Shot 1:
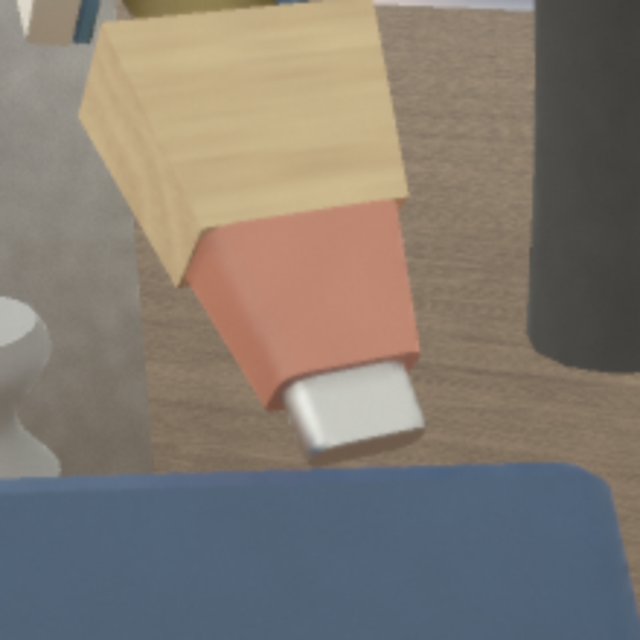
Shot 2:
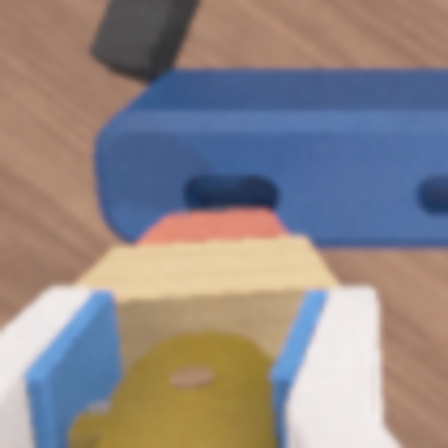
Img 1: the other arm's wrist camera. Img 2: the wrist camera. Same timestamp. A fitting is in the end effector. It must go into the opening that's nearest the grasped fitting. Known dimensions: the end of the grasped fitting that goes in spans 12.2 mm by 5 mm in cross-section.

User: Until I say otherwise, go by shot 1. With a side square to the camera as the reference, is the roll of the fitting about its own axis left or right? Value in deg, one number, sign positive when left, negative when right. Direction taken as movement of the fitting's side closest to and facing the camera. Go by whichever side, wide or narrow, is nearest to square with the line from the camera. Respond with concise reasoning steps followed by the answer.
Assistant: Across its tip, its midline runs from [309, 459] to [422, 435]
Square to the camera, that would run from [307, 470] to [427, 424]
So it's rolled about 27° right
Final answer: -27
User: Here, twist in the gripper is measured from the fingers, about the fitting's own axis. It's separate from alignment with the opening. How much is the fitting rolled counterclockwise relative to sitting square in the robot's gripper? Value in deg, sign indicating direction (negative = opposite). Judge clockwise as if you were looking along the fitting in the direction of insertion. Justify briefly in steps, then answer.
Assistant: Across its tip, its midline runs from [309, 459] to [422, 435]
Square in the fingers, that would run from [309, 459] to [422, 435]
So it's rolled about 0°
Final answer: 0
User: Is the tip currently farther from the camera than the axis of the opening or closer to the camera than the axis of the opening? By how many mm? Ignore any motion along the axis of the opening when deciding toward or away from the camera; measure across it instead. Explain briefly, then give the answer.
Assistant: Shot 1: tip at [367, 447], opening at [387, 507]
Shot 2: tip at [221, 225], opening at [231, 196]
Let g be the gap along the axis, d the offset away from shot 1's camera, and s the offset to the right in shot 1
s ≈ -0.8 mm
In shot 1 it looks 5.6 mm out along the axis: 0.94 g - 0.35 d = 5.6
In shot 2 it looks 3.7 mm out along the axis: 0.38 g + 0.9 d + 0.21 s = 3.7
Solving: g = 6.5 mm, d = 1.5 mm
Final answer: Farther, 1.5 mm
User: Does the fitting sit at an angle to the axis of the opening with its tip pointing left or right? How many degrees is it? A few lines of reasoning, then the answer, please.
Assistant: Tip at [367, 447]
30 mm back along its center line: [259, 155]
If it were straight, that would be at [313, 155]
The difference has a component of 52.4 px left
At about 10.7 px/mm, that's 52.4 / 10.7 = 4.9 mm
Its rear end leans asin(4.9 / 30) = 9° that way, so its tip points right
Final answer: Right, 9 degrees
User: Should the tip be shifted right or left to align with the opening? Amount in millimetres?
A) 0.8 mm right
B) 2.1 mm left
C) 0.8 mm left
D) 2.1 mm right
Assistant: A
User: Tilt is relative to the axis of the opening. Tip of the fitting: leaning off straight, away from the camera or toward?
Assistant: Away
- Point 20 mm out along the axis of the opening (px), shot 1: [349, 302]
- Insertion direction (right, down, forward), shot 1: [0.16, 0.96, -0.24]
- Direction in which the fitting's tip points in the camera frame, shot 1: [0.32, 0.93, -0.17]
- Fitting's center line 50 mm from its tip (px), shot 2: [198, 400]
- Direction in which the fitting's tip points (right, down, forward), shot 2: [-0.18, -0.30, 0.94]
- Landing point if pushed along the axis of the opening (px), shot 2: [233, 208]
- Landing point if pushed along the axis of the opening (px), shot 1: [379, 514]
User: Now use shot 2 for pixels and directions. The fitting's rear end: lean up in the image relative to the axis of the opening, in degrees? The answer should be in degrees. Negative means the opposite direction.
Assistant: 1
